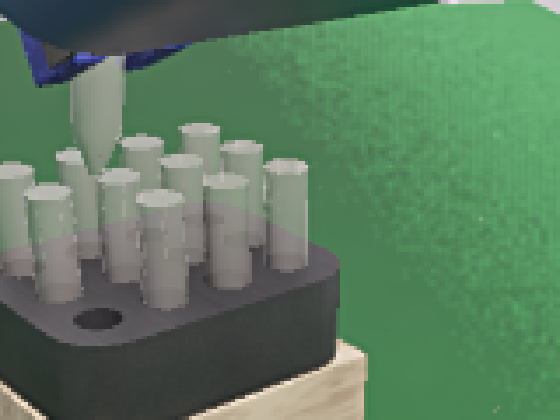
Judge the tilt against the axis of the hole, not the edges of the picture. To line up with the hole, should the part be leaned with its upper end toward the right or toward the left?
Its upper end should be leaned toward the left.
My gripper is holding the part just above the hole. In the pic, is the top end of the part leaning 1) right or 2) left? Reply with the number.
1
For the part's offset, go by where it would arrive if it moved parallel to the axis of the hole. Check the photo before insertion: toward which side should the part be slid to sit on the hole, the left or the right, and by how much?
The left, 1.7 mm
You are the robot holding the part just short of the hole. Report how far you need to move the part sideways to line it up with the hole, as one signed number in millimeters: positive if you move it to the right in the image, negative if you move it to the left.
-1.7 mm
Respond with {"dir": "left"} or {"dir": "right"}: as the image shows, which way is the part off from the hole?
{"dir": "right"}
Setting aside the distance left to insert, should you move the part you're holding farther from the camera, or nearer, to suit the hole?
Farther
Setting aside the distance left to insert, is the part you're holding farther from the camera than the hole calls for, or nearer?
Nearer
